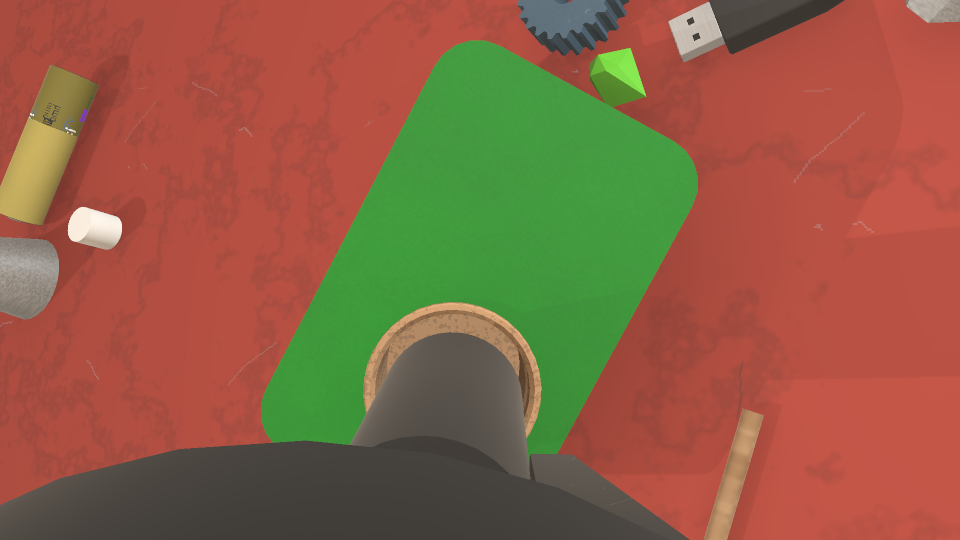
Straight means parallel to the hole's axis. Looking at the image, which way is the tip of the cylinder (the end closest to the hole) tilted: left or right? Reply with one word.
right
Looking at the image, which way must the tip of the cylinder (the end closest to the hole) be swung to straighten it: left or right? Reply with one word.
left
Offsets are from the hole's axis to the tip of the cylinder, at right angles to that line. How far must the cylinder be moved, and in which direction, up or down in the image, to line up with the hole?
0.8 mm up
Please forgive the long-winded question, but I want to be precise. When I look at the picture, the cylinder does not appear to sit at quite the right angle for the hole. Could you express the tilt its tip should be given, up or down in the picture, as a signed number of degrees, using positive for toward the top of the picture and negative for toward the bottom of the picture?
-4°
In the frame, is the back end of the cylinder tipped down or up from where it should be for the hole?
down
